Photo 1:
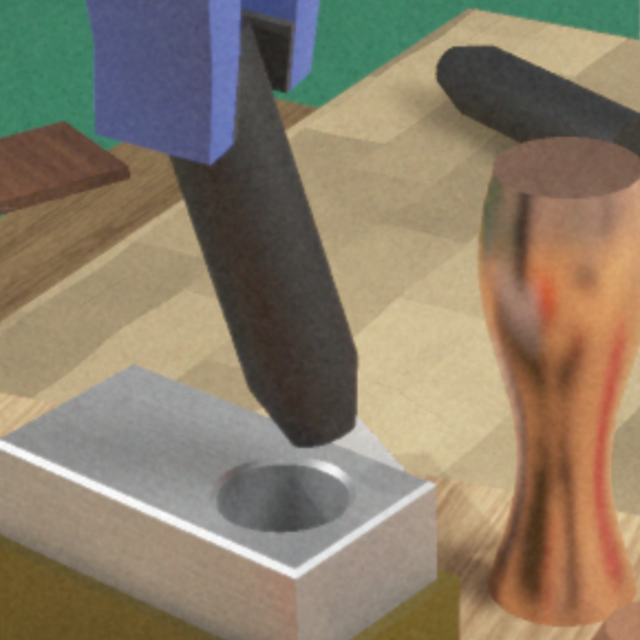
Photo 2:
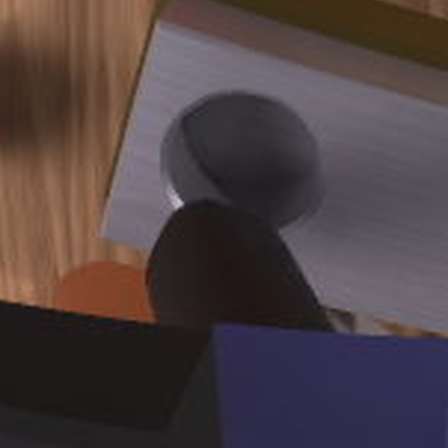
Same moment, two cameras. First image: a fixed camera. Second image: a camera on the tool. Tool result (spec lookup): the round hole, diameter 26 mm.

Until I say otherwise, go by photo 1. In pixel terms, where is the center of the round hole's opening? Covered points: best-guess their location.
(282, 493)
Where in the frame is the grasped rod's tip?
(323, 431)
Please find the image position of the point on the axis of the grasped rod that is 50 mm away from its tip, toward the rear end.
(244, 196)
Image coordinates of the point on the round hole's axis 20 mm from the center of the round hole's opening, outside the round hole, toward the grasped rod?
(279, 403)
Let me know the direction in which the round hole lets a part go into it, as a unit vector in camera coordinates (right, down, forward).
[0.05, 0.89, 0.45]
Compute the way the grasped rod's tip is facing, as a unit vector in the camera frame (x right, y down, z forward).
[0.31, 0.90, 0.31]
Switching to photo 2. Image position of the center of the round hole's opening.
(243, 168)
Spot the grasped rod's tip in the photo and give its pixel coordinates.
(204, 236)
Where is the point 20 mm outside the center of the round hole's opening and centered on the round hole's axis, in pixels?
(230, 219)
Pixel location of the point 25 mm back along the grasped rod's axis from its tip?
(235, 313)
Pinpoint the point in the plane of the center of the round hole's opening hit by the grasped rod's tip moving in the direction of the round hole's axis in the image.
(212, 209)
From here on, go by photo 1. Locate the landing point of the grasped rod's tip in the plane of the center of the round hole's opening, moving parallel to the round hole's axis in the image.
(324, 479)
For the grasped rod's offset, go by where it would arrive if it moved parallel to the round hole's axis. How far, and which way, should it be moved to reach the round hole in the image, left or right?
8.3 mm left
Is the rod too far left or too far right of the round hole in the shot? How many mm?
Right, 8.3 mm
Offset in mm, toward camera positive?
-4.8 mm
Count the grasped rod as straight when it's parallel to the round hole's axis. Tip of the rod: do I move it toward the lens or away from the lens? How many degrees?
Away from the lens, 7°
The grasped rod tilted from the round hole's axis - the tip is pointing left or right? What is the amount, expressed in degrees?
right, 15°
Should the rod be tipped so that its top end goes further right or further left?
right
